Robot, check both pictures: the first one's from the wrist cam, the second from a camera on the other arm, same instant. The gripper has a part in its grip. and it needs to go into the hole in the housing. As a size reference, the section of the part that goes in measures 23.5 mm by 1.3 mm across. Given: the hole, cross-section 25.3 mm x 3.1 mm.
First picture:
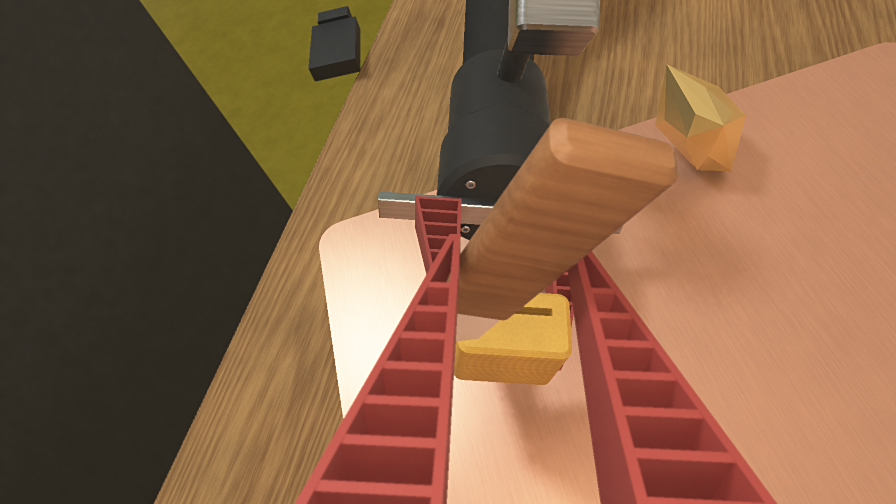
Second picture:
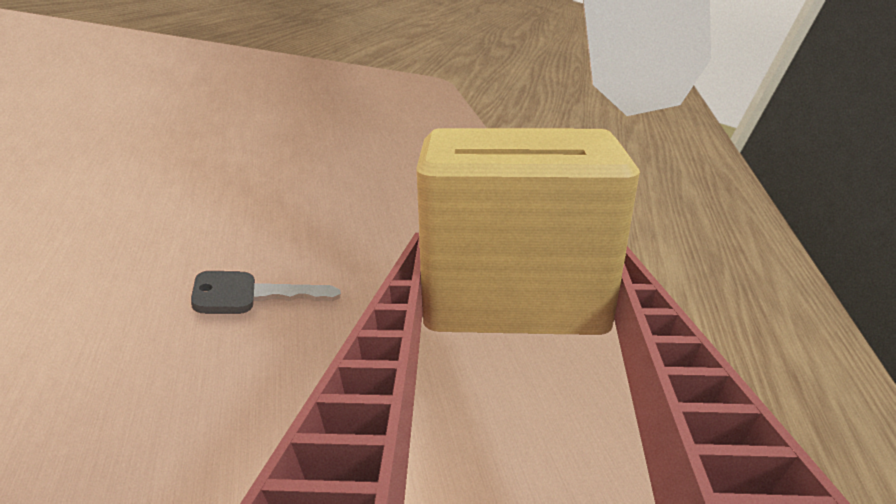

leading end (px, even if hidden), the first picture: [439, 338]
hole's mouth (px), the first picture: [518, 310]
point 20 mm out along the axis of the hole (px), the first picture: [528, 287]
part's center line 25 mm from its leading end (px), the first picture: [458, 318]
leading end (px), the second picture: [652, 110]
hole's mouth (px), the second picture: [519, 151]
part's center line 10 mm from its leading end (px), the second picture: [649, 61]
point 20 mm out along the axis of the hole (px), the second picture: [525, 42]
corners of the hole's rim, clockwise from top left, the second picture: [454, 148], [584, 149], [586, 154], [454, 154]
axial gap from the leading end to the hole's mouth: 4 mm
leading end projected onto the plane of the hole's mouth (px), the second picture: [649, 130]
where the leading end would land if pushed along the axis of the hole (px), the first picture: [438, 342]
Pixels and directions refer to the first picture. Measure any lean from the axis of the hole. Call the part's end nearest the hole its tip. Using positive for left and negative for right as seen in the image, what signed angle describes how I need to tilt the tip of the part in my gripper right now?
-13°
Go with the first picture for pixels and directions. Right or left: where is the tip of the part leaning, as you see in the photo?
left
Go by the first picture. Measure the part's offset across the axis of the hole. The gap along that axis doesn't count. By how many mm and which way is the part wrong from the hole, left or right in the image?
25 mm left
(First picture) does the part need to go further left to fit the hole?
no
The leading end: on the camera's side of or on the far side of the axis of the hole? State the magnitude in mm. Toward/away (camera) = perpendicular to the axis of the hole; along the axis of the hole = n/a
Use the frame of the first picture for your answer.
21 mm to the camera's side
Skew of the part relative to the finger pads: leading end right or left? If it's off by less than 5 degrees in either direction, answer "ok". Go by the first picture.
left
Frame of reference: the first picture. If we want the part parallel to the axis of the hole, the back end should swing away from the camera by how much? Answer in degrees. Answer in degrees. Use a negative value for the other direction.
1
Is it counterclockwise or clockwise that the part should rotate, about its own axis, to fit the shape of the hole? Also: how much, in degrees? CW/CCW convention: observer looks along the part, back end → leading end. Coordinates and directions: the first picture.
0 degrees
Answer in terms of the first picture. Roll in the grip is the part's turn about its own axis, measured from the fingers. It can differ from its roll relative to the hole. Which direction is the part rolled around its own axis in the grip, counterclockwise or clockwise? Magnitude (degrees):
1 degree clockwise
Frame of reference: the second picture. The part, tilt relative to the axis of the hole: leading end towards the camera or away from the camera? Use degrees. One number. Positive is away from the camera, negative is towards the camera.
-1
